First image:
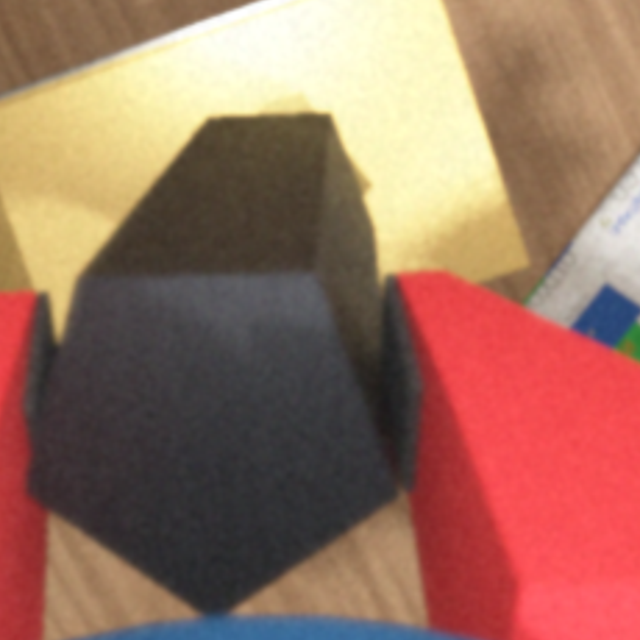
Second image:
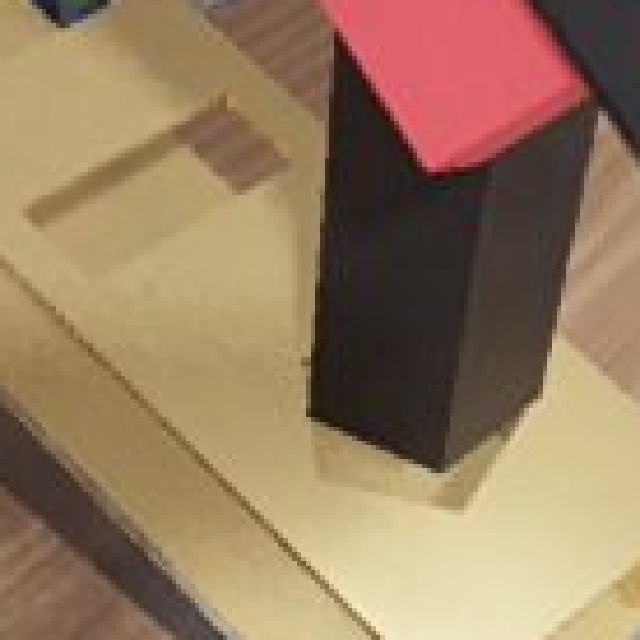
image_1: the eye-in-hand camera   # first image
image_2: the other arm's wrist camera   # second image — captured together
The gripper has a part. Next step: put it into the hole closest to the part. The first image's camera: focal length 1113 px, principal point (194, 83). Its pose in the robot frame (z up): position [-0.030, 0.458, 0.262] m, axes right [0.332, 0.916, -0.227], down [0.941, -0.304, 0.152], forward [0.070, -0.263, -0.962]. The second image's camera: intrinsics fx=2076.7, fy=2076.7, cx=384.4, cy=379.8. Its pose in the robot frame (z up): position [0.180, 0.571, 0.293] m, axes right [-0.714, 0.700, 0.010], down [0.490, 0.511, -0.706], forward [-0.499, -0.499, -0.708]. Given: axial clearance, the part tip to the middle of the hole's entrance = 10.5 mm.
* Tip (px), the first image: (273, 196)
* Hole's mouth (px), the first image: (271, 186)
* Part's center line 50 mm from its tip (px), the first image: (250, 273)
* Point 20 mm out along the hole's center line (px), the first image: (275, 206)
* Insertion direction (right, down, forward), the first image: [0.04, -0.09, 1.00]
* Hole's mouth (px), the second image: (407, 416)
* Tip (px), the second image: (417, 378)
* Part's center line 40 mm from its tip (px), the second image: (442, 198)
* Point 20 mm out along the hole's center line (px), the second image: (427, 342)
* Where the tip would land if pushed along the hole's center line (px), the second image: (407, 416)
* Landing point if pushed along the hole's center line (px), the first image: (271, 186)
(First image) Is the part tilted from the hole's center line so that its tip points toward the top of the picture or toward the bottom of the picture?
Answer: Up
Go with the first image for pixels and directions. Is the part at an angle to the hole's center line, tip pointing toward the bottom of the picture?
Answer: No
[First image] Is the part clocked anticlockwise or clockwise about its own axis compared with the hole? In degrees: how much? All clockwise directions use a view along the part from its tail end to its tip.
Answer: Clockwise, 16 degrees
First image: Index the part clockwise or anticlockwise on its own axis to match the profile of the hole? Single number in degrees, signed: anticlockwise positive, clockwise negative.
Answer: 16
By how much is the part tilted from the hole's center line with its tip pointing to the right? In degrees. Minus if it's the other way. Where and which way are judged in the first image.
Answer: 6
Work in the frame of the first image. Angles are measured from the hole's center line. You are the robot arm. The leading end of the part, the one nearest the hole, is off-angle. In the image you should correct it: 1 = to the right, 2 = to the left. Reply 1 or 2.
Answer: 2
